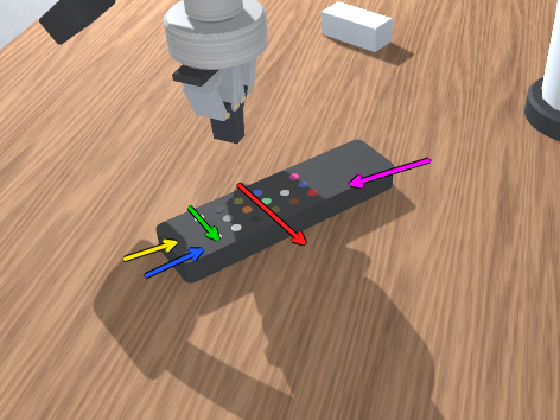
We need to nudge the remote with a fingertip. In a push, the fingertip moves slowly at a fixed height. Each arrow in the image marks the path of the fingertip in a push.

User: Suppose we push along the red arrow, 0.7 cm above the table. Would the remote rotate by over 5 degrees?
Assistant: Yes.
